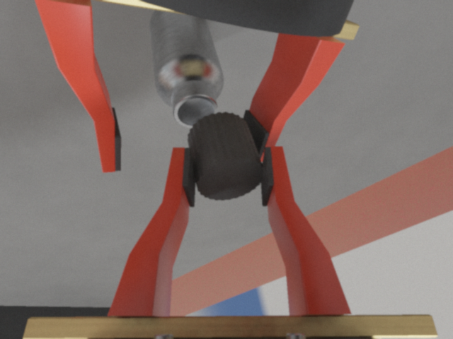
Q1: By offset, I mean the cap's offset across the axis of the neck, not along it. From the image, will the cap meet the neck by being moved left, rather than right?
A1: Yes
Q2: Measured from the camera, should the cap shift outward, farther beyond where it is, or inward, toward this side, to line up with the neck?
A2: Inward
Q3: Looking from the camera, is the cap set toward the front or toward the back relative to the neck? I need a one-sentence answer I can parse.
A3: It is set toward the back.
